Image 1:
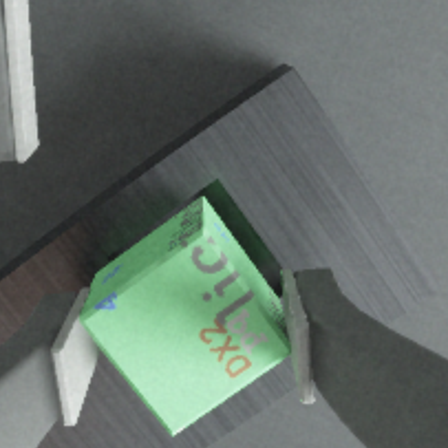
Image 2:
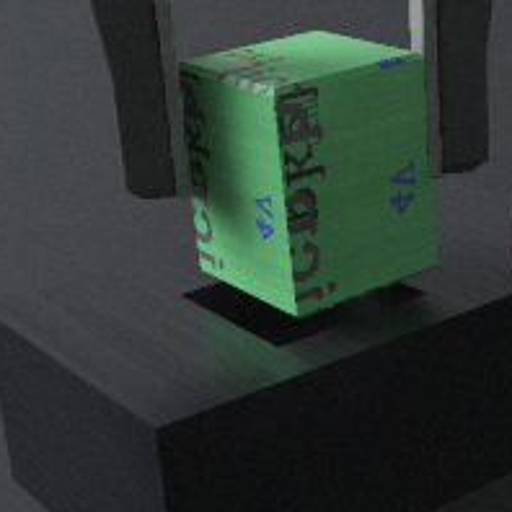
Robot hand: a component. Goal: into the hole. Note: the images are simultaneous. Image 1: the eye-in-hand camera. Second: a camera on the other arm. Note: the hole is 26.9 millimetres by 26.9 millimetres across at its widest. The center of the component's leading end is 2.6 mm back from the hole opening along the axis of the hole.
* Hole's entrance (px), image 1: (201, 272)
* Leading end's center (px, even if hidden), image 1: (188, 286)
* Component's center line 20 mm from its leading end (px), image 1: (187, 314)
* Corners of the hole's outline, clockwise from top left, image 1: (106, 258), (217, 178), (296, 287), (187, 362)
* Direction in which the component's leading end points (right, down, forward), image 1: [-0.13, -0.29, 0.95]
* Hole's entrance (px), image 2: (302, 294)
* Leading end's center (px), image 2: (318, 272)
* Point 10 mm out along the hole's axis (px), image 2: (297, 231)
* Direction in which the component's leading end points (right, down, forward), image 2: [0.06, 0.92, 0.39]
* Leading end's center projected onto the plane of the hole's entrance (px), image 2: (320, 287)
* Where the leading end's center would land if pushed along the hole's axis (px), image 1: (188, 282)
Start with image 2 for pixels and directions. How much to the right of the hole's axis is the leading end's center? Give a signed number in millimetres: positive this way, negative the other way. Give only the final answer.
2.7
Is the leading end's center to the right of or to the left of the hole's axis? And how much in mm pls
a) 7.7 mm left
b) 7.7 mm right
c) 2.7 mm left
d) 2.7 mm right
d
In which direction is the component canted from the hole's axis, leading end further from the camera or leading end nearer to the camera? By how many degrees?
1 degree further
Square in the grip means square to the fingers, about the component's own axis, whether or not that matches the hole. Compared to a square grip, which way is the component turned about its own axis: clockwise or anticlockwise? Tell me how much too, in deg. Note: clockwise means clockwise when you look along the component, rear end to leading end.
30 degrees anticlockwise
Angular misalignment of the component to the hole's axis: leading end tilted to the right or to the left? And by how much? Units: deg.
1 degree right
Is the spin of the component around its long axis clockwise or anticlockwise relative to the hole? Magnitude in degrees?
0 degrees
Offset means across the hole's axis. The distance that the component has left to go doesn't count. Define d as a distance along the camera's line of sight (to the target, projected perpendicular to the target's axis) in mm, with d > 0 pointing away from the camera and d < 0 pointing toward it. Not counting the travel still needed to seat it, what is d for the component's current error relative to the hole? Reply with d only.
1.9
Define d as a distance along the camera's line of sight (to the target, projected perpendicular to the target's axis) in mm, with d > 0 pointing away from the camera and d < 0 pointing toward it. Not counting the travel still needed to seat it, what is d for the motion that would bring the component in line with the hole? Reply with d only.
-1.9
